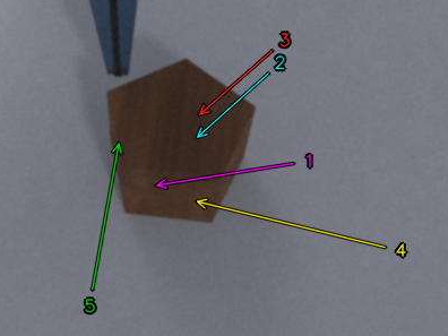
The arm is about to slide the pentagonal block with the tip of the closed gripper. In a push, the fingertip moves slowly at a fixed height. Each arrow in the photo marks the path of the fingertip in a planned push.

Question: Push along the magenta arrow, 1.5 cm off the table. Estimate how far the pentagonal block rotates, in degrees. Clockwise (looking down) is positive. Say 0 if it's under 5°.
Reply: 40

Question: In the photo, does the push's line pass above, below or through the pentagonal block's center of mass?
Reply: Below it

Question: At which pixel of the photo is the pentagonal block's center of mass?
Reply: (176, 144)

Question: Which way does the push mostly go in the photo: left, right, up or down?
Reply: left

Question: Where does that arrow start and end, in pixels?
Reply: From (293, 163) to (157, 185)
